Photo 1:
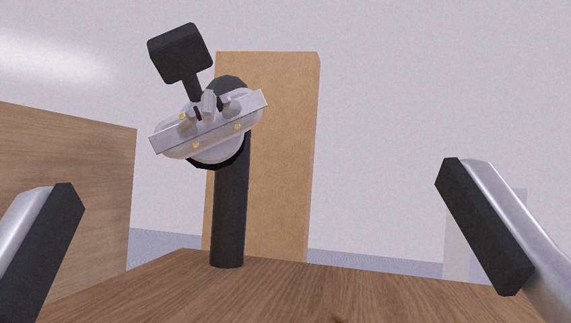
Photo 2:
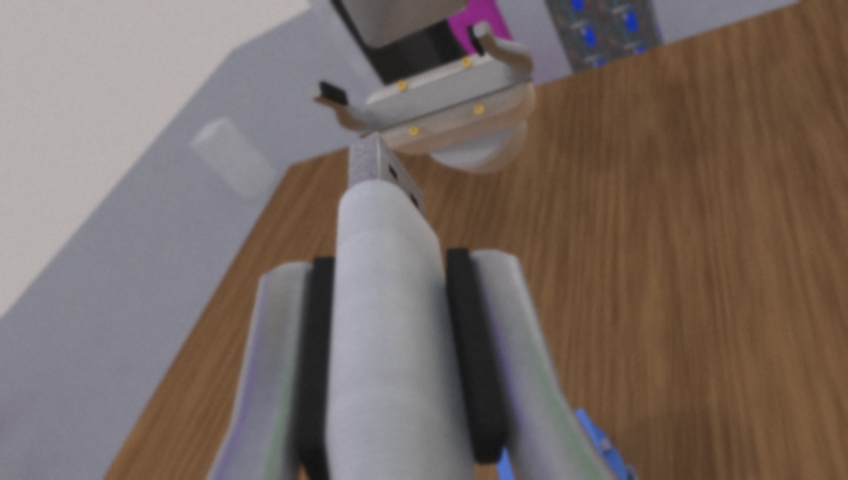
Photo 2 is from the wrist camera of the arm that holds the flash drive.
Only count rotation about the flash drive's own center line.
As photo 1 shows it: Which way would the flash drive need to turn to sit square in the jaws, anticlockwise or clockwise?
Anticlockwise
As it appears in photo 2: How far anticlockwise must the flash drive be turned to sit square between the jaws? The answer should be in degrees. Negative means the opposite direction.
-29
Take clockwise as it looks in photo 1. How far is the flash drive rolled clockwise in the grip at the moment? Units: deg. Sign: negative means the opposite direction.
29
